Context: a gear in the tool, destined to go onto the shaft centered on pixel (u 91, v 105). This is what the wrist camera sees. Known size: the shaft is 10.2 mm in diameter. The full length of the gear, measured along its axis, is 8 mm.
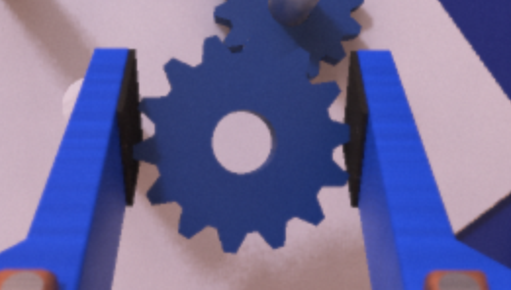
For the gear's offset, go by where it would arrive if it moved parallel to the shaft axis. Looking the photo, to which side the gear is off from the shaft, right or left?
Right
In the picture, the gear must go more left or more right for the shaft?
More left
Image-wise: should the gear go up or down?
Up
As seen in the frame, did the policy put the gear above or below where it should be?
Below
